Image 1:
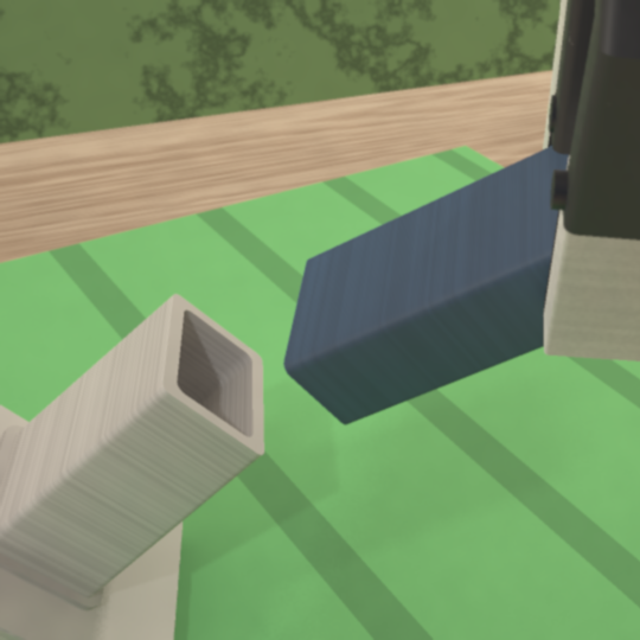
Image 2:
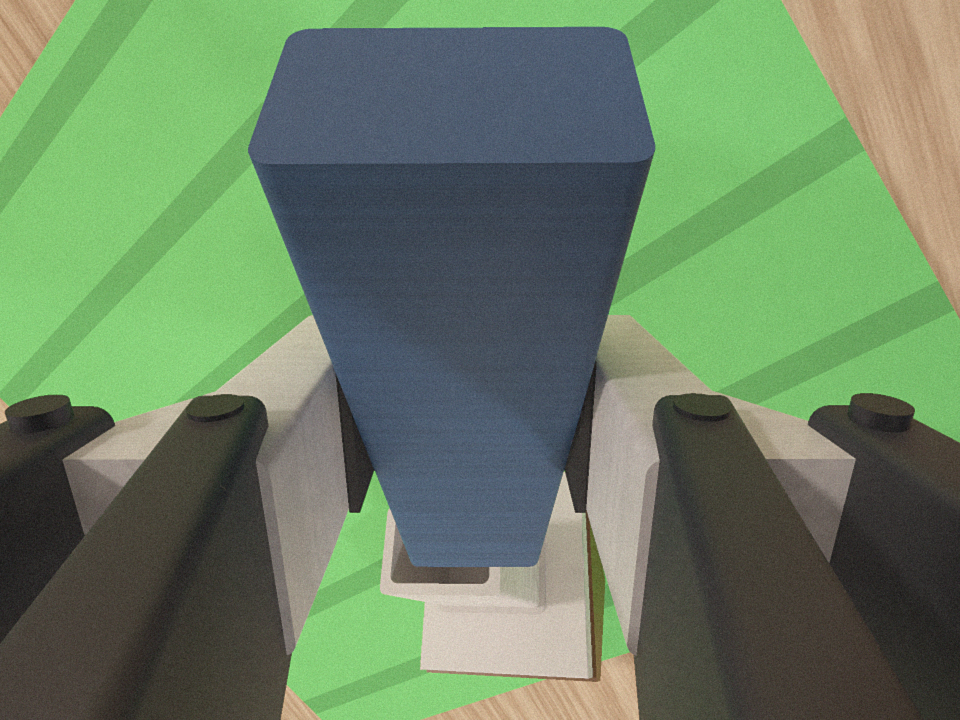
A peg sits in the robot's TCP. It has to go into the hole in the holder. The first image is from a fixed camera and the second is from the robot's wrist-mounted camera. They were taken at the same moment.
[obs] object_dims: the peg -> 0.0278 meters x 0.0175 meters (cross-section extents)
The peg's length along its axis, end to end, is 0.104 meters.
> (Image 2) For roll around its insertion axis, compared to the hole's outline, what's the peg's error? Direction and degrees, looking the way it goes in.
Counterclockwise 3.1°
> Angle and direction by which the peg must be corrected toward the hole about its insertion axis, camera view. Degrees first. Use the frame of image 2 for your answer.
3.1° clockwise
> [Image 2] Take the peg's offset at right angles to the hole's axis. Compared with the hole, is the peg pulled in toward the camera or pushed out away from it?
Pulled in
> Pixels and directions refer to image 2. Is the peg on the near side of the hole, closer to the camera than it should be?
Yes
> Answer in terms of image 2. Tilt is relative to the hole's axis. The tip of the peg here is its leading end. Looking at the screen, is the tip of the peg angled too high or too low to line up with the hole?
Too low
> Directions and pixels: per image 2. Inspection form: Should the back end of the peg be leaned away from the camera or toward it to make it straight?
The back end should be leaned 12.6° away from the camera.
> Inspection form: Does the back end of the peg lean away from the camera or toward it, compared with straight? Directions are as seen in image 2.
The back end leans 12.6° toward the camera.
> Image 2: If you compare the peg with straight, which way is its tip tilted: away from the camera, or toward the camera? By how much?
Away from the camera, 12.6 degrees
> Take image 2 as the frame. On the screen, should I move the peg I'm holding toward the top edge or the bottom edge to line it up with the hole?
bottom
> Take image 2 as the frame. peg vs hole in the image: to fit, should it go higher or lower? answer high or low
low
